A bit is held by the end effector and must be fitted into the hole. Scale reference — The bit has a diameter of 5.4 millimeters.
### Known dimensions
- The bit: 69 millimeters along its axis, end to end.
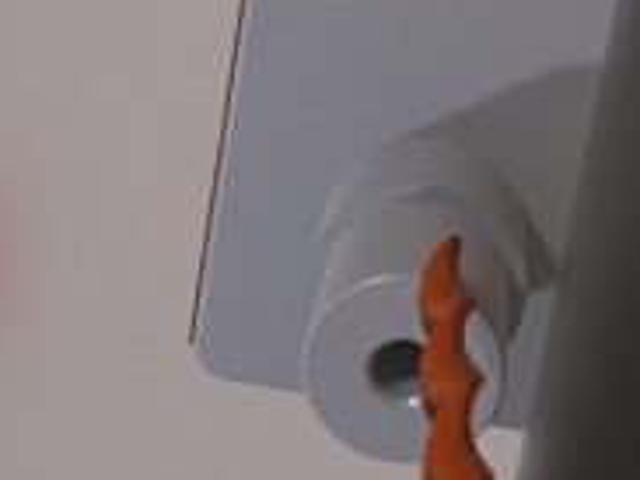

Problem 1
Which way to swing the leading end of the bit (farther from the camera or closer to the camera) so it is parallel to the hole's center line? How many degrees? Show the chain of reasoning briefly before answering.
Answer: If it were straight, the bit would be seen about 25° from end-on
It's seen about 25° from end-on
Its rear end leans 25 - 25 = 0°
=> 0°

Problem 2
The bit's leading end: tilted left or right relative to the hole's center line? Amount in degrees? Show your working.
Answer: Leading end at [446, 259]
30 mm back along its center line: [456, 433]
If it were straight, that would be at [426, 429]
The difference has a component of 30.0 px right
At about 13.2 px/mm, that's 30.0 / 13.2 = 2.3 mm
Its rear end leans asin(2.3 / 30) = 4° that way, so its leading end points left
=> left, 4°

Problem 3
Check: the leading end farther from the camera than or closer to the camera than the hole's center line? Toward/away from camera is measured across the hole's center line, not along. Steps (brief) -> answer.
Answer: Leading end at [446, 259], hole at [403, 372]
Gap along the axis ≈ 0.3 mm
Pushed straight in, it lands at [446, 258]
Its miss has a component of 118.5 px closer to the camera
Scale that way ≈ 9.63 px/mm
Offset = 118.5 / 9.63 = 12.3 mm
=> closer
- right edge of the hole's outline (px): [435, 376]
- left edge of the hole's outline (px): [371, 368]
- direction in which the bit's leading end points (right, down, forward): [-0.06, -0.21, 0.98]
